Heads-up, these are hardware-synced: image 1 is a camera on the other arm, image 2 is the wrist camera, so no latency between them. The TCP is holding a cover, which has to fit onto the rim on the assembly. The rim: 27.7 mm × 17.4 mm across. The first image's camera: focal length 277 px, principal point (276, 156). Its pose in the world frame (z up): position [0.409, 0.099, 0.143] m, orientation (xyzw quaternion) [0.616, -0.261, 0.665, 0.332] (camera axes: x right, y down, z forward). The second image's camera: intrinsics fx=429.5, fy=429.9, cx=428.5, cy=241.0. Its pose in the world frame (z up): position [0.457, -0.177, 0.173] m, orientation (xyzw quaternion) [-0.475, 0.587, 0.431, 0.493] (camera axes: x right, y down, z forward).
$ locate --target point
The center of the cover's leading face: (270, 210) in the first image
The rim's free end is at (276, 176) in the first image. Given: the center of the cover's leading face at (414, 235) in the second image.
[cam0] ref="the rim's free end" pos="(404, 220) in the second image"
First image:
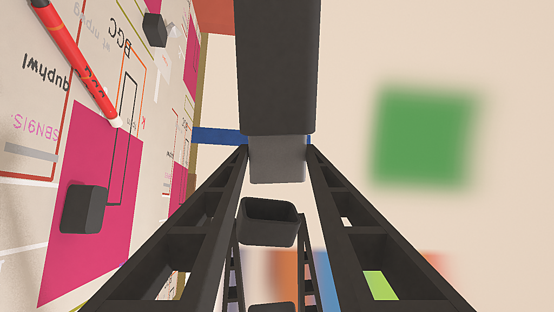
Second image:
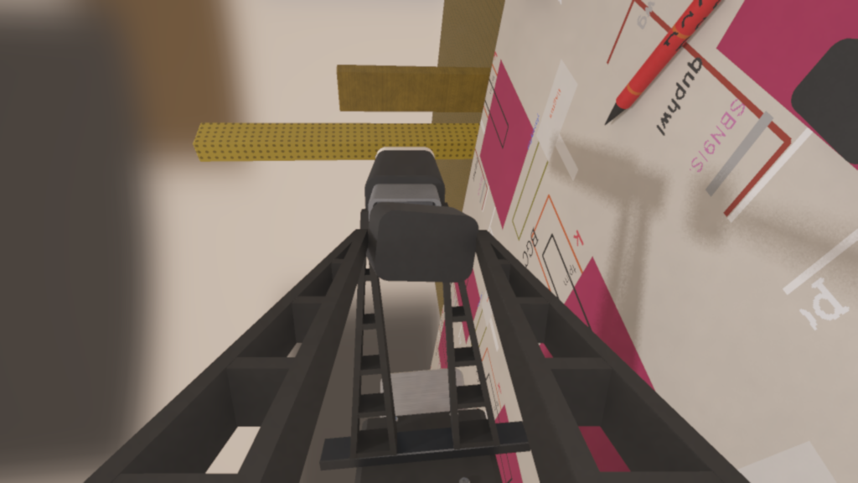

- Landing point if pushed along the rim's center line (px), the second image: (413, 218)
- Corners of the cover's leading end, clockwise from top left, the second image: (370, 200), (462, 207), (453, 268), (364, 265)
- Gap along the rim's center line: 2.0 cm

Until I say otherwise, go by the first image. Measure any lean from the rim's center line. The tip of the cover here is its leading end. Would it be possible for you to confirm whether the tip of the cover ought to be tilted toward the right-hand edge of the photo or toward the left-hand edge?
It ought to be tilted toward the left-hand edge.

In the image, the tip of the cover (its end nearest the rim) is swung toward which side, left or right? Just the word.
right
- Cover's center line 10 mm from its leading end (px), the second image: (423, 243)

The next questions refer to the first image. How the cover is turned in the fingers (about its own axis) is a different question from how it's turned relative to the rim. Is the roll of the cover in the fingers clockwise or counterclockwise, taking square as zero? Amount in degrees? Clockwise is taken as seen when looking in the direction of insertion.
7° clockwise
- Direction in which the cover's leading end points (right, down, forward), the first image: [0.25, -0.89, -0.38]
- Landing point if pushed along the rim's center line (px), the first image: (270, 175)

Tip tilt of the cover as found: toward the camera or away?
As found, the tip is tilted 4° toward the camera.
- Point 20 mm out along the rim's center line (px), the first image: (276, 210)

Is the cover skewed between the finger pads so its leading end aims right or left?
Right
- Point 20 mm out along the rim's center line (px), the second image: (404, 238)

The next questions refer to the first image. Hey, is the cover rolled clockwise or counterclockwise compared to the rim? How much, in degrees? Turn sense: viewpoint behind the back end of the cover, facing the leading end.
8° clockwise
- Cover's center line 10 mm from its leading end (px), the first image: (266, 224)
